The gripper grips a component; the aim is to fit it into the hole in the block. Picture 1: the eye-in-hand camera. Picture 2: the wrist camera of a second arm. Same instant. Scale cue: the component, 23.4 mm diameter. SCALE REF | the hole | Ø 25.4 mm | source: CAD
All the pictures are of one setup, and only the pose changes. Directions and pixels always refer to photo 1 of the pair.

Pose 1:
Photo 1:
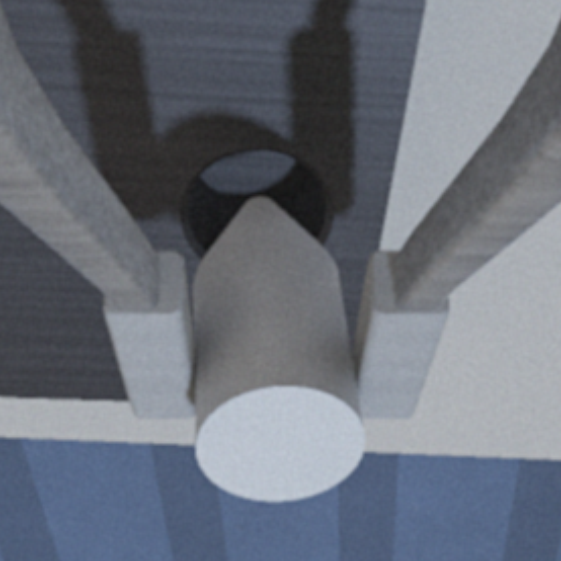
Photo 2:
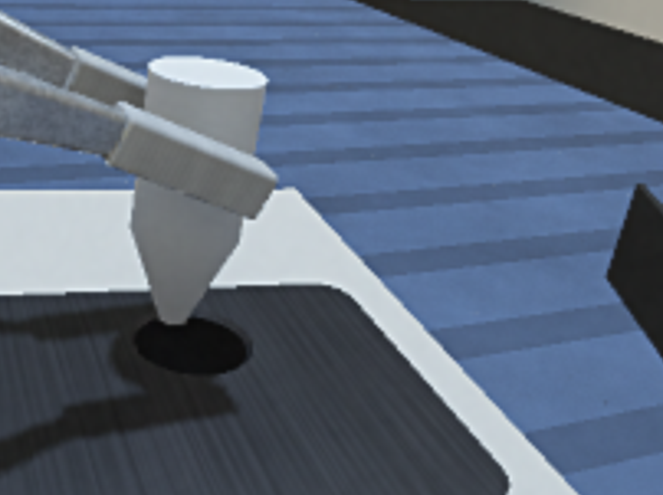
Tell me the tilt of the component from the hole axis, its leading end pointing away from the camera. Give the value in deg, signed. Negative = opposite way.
-2

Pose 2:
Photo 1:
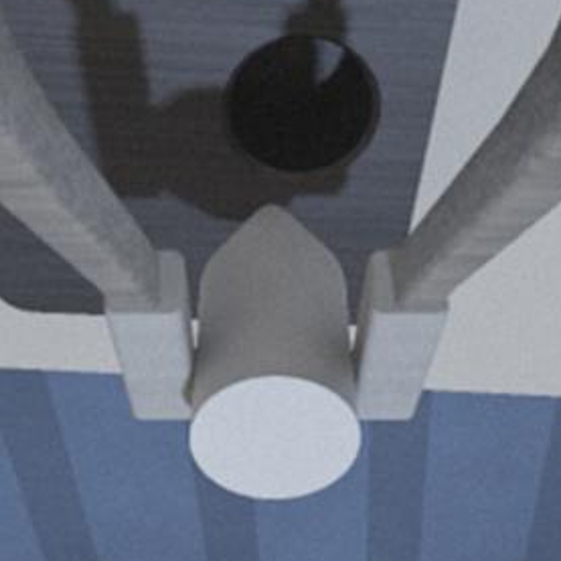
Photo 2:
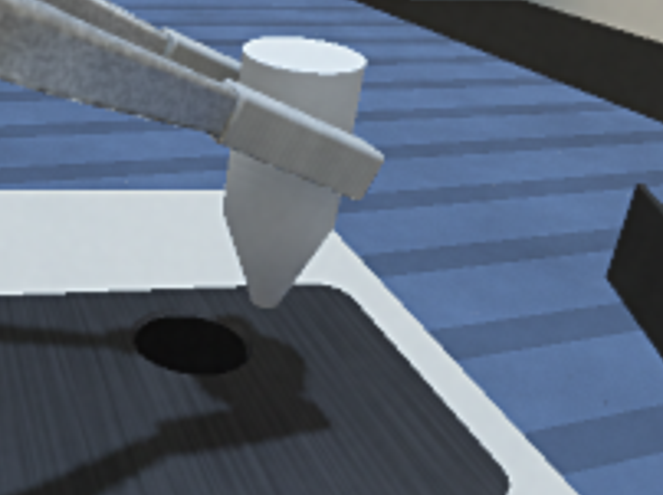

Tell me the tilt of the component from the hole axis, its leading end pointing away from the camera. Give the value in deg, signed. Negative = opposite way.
2
